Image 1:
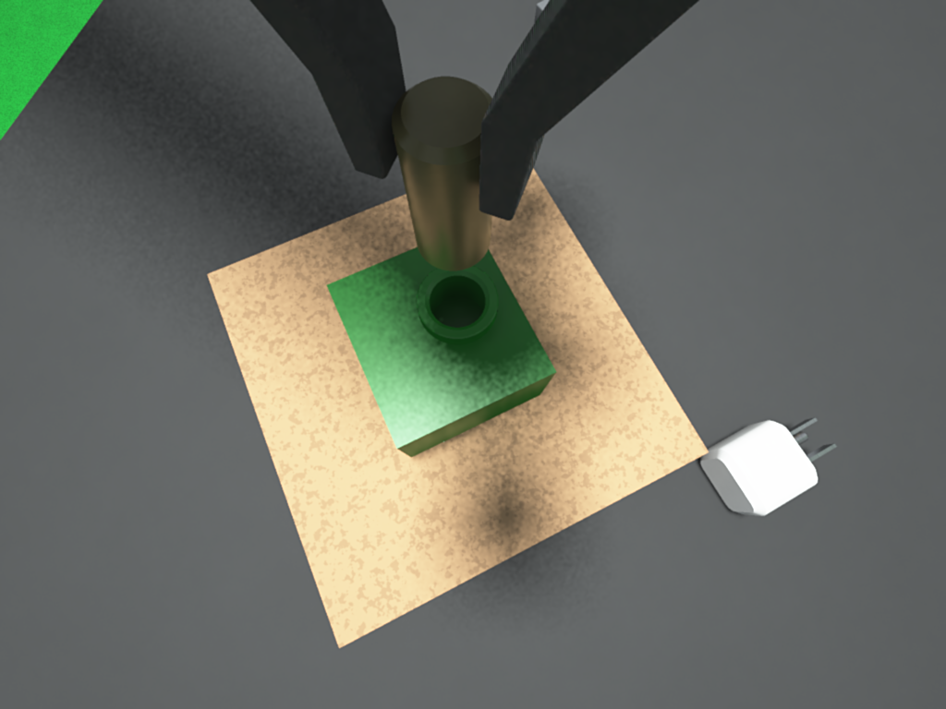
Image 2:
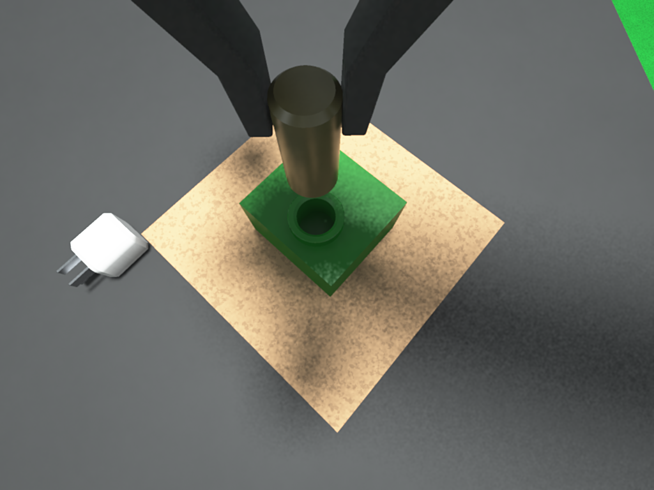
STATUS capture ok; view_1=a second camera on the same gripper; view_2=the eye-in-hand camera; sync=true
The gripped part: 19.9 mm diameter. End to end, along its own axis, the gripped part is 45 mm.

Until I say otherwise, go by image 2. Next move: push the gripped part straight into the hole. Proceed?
Yes. It's lined up and straight, so guide it straight in.

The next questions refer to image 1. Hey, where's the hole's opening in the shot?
(457, 299)

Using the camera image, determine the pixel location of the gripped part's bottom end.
(453, 241)

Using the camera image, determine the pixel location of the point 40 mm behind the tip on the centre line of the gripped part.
(446, 131)

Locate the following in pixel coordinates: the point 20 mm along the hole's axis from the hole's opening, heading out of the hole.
(455, 273)

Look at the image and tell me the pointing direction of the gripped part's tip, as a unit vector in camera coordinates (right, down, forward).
[-0.01, 0.29, 0.96]

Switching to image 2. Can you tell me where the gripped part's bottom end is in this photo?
(312, 176)

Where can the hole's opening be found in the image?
(316, 215)

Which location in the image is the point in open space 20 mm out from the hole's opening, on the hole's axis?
(314, 198)

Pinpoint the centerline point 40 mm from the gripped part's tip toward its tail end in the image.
(305, 103)

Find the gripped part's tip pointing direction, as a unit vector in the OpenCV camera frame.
[0.00, 0.29, 0.96]

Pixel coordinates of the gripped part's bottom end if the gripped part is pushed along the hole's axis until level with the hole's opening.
(315, 215)

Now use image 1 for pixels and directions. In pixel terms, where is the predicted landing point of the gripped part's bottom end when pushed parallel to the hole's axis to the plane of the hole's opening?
(457, 299)

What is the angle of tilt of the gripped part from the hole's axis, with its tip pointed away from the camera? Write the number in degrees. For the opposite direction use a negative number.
0
